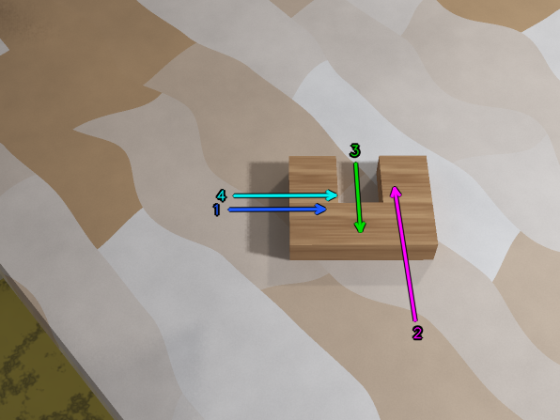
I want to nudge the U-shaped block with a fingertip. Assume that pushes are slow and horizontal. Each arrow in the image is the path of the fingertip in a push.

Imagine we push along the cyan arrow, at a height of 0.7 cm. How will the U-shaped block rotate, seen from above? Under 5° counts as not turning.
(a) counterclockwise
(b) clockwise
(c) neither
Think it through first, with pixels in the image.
The push goes from (234, 195) to (335, 195).
In the image, it goes mostly right.
The center of mass is at (359, 210).
The push's line passes above the center of mass.
Pushing right, above the center of mass, turns it clockwise.
Answer: b
